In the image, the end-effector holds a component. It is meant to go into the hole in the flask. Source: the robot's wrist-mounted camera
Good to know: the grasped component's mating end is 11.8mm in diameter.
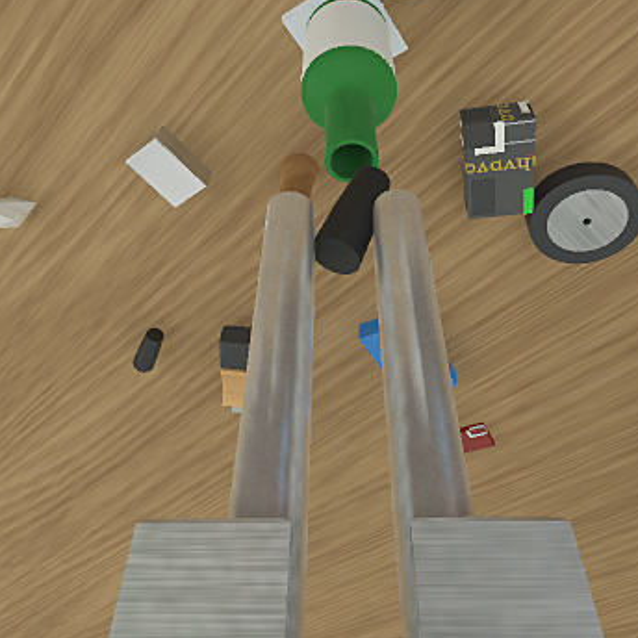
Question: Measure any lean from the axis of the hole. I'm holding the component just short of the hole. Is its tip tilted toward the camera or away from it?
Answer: Toward the camera.
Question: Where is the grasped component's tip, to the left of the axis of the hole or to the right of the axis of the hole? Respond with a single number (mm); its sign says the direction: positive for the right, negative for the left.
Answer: +5.5
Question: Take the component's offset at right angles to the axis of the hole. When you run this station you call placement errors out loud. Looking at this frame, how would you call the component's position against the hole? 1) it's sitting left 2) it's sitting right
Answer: 2
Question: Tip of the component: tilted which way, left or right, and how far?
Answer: 22° to the right
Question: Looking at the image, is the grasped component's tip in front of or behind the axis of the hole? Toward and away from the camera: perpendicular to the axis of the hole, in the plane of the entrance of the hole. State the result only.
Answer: in front
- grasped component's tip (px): [372, 180]
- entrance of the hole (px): [351, 161]
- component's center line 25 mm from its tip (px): [339, 248]
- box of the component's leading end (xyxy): [355, 165, 390, 193]
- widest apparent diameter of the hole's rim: 44 px
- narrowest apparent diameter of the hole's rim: 35 px
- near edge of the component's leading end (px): [371, 165]
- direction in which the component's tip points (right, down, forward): [0.37, -0.67, 0.65]
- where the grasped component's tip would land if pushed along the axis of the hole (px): [369, 145]
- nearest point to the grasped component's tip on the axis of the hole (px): [353, 197]
